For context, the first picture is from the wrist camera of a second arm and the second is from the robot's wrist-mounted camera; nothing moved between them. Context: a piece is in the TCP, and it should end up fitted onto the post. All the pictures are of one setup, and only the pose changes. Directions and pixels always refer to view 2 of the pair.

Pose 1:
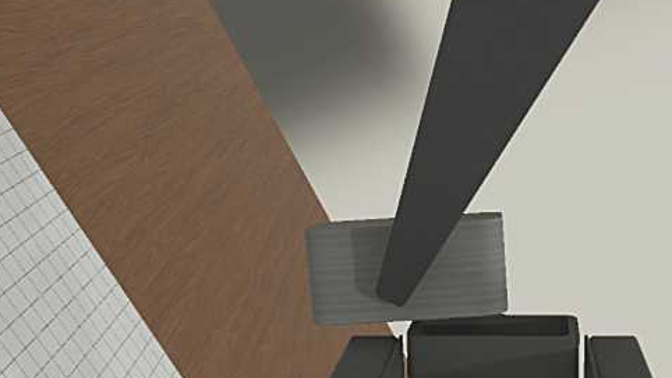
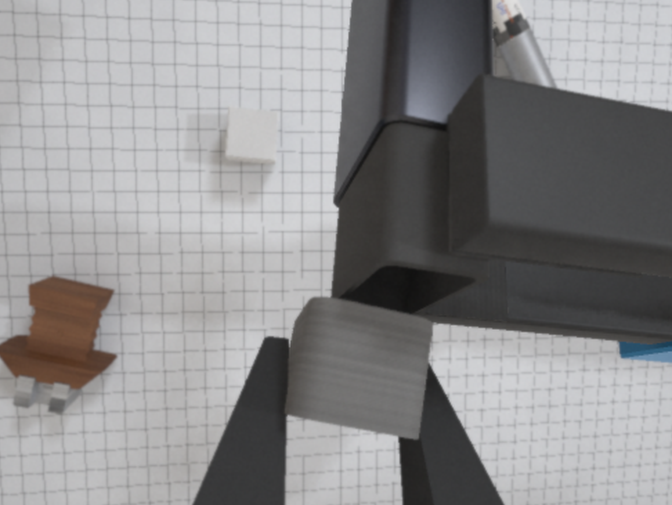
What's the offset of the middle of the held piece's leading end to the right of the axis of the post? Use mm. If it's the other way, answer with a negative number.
-8

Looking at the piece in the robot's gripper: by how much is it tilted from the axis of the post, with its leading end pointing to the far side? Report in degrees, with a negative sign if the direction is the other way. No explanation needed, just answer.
-2

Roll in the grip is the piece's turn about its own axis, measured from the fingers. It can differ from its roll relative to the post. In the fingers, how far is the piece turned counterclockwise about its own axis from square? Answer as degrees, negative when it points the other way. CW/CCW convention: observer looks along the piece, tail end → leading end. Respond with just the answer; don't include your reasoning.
4

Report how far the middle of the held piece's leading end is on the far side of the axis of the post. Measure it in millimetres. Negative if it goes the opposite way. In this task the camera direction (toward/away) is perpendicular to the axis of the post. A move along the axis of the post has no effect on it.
16

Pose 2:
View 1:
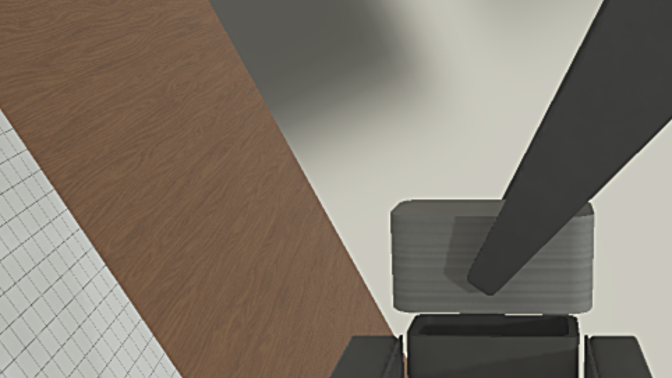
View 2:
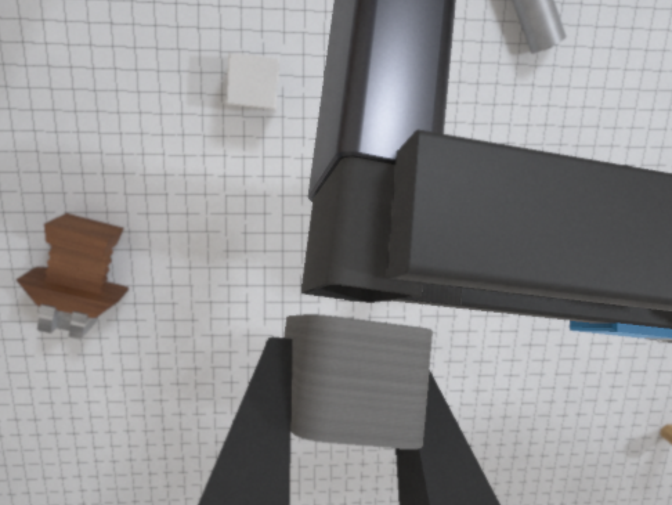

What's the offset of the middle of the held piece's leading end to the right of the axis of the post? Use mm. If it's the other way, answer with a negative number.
0

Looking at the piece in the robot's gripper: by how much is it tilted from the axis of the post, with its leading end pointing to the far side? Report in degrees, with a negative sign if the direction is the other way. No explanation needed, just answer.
0

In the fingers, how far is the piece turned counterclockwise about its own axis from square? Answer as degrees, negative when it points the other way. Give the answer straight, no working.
0

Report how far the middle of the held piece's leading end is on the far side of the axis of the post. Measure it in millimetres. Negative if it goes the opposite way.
0

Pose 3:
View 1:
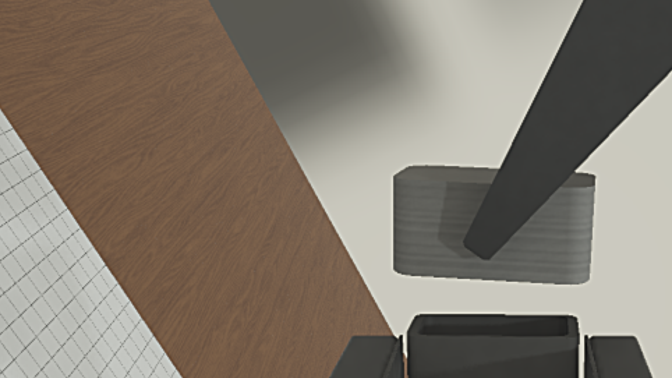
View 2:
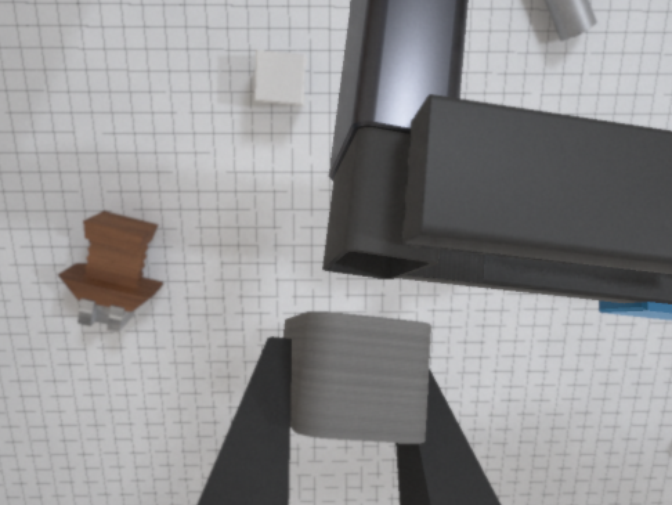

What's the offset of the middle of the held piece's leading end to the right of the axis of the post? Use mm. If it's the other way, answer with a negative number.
-4

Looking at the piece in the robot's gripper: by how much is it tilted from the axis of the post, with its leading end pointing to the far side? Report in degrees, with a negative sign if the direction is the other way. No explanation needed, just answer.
2

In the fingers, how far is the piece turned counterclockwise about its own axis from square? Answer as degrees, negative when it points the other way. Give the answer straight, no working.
0

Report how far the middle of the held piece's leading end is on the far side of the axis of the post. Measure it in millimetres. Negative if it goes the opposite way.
-1

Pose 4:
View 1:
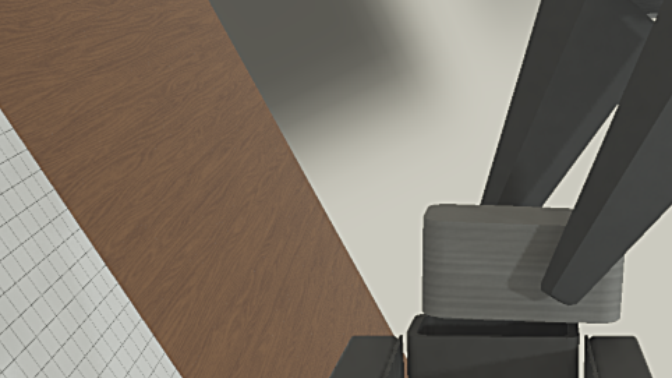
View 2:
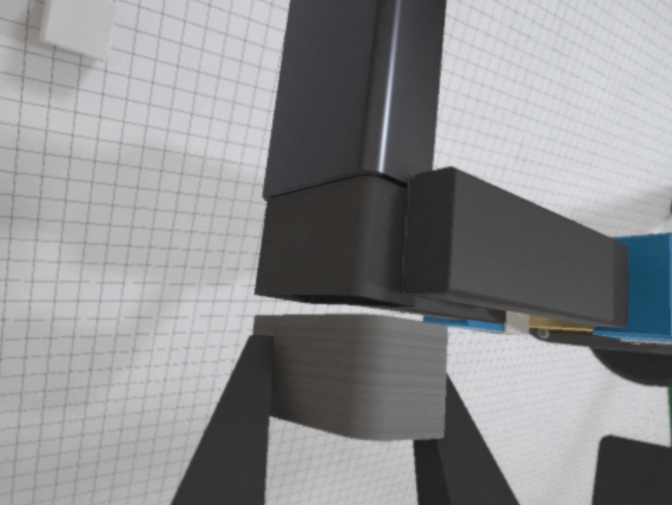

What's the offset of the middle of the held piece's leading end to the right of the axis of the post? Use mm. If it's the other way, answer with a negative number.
4

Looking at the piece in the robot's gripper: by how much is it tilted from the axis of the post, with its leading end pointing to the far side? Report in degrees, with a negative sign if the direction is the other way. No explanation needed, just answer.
2

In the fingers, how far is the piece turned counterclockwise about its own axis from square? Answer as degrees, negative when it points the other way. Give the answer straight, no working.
-27

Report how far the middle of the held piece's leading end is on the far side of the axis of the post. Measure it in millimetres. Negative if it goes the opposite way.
-4

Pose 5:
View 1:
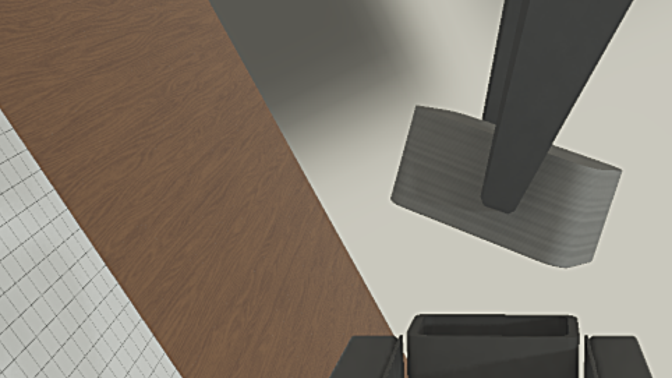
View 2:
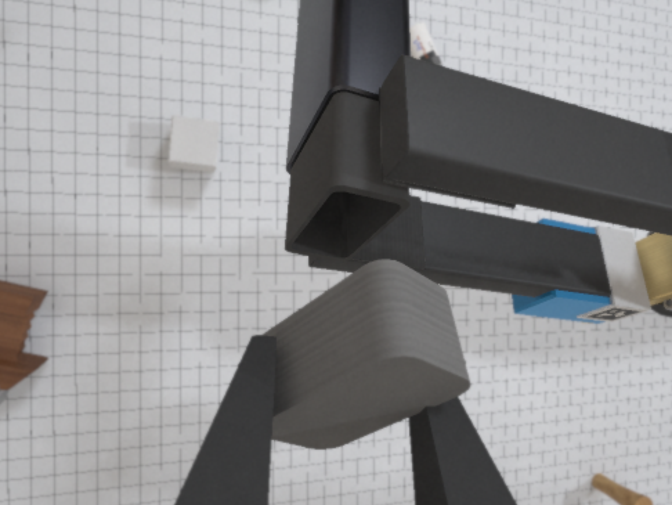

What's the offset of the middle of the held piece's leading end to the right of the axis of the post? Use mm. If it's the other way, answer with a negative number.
2

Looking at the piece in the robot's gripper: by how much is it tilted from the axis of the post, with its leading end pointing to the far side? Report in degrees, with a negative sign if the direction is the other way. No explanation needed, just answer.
16

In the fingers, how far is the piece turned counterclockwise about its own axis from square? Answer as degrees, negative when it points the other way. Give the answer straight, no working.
-29

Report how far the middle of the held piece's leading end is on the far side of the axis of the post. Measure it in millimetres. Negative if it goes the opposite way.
1

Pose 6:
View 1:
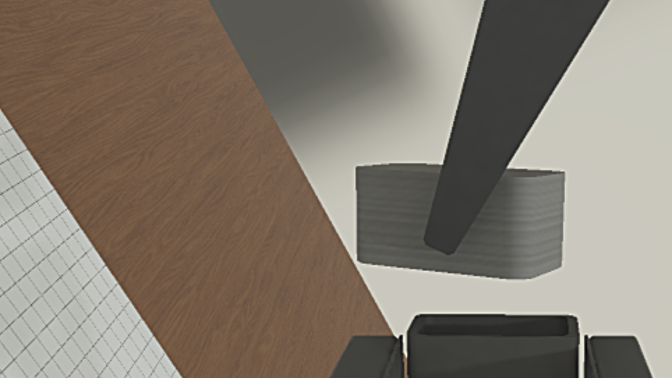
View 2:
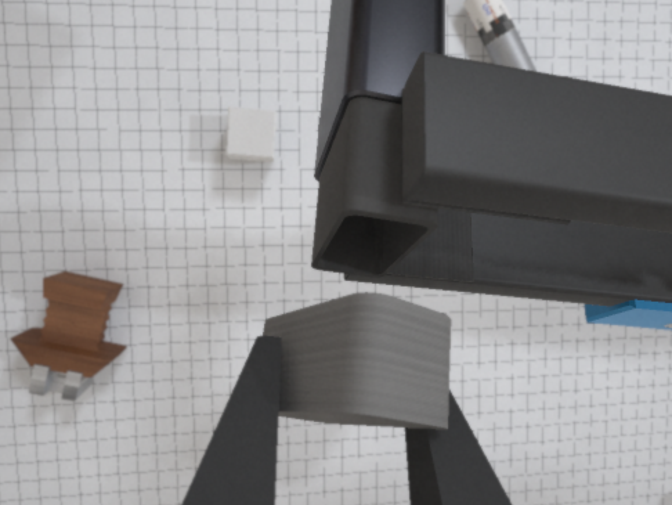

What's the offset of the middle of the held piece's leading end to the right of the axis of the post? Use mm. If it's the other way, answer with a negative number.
-2

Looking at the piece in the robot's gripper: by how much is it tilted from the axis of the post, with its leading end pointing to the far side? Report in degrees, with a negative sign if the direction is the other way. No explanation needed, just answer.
2

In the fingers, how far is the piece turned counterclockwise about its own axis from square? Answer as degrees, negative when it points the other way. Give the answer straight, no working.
-22

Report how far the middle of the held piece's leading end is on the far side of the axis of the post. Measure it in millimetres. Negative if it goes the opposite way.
7
